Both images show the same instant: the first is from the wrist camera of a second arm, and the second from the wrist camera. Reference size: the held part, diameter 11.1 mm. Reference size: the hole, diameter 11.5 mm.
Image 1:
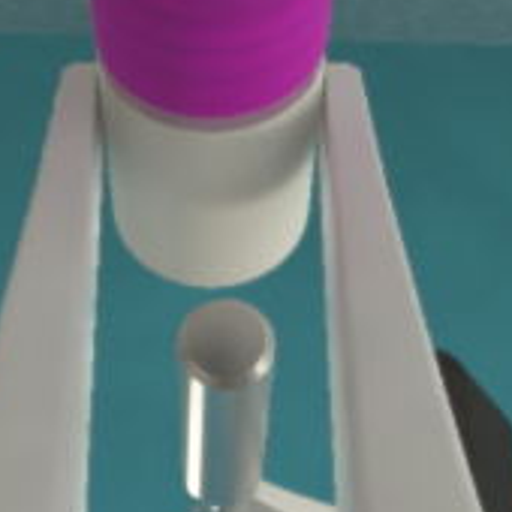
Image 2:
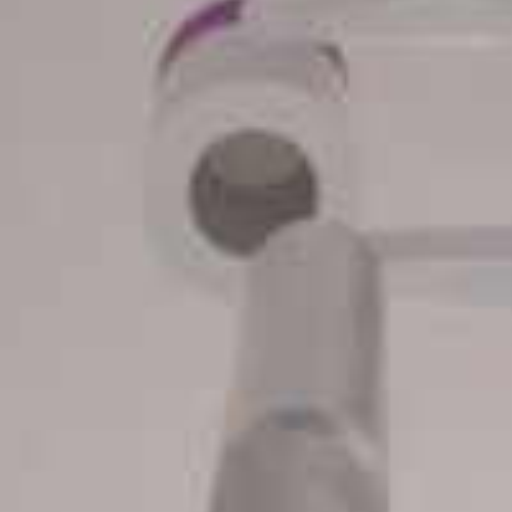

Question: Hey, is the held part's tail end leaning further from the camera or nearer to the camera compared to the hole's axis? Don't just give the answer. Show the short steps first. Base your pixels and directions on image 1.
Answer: Leading end at (225, 340)
50 mm back along its center line: (222, 479)
If it were straight, that would be at (222, 496)
The difference has a component of 17.4 px further from the camera
At about 6.82 px/mm, that's 17.4 / 6.82 = 2.6 mm
Its tail end leans asin(2.6 / 50) = 3° that way, so its leading end points nearer to the camera
Final answer: further

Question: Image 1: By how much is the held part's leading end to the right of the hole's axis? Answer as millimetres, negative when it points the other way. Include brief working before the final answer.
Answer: Leading end at (225, 340), hole at (210, 200)
Gap along the axis ≈ 21.6 mm
Pushed straight in, it lands at (227, 243)
Its miss has a component of 17.4 px to the right
Scale that way ≈ 9.97 px/mm
Offset = 17.4 / 9.97 = 1.7 mm
Final answer: 1.7

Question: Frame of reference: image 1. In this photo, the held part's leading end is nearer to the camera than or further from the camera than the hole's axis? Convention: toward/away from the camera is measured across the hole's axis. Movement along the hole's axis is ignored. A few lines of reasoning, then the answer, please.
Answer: Image 1: leading end at (225, 340), hole at (210, 200)
Image 2: leading end at (317, 284), hole at (253, 195)
Let g be the gap along the axis, d the offset away from image 1's camera, and s the offset to the right in image 1
s ≈ 1.7 mm
In image 1 it looks 15.6 mm out along the axis: 0.53 g - 0.85 d + 0.01 s = 15.6
In image 2 it looks 5.0 mm across the axis (right is positive): -1.0 d + 0.03 s = 5.0
Solving: g = 21.5 mm, d = -4.9 mm
Final answer: nearer

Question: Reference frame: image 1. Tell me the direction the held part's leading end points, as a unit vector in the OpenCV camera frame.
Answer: [0.00, -0.53, -0.85]

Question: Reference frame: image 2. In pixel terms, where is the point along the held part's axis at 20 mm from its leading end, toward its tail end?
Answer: (311, 365)

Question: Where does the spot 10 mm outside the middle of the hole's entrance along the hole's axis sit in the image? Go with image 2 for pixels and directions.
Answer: (253, 225)

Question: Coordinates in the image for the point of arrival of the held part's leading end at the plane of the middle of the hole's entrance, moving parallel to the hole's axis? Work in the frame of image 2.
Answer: (310, 212)

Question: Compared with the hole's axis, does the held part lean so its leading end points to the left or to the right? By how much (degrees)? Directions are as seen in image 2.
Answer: right, 3 degrees
